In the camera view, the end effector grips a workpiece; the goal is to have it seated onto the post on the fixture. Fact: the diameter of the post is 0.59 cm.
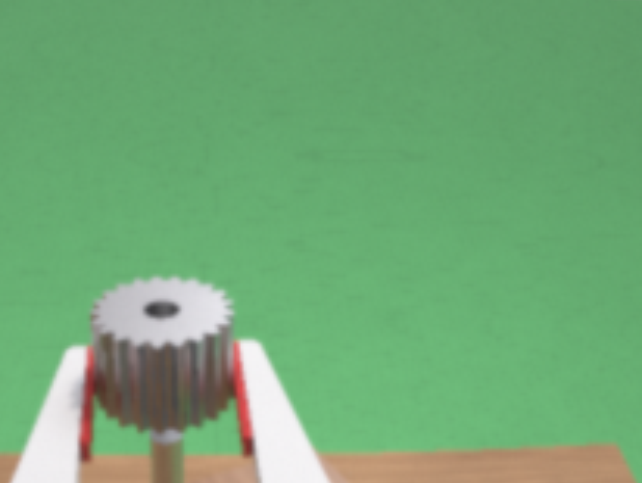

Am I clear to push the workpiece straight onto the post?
Yes. It's lined up and straight, so guide it straight on.
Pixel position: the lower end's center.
(164, 394)
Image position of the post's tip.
(166, 433)
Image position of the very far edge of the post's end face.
(165, 423)
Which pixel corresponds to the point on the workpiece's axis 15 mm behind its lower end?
(162, 318)
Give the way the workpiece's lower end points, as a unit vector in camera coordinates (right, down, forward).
[0.03, 0.90, 0.44]
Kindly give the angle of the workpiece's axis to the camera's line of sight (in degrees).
56.3 degrees
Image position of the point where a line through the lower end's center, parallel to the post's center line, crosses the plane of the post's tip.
(166, 433)
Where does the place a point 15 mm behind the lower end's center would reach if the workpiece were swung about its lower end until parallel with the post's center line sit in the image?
(162, 318)
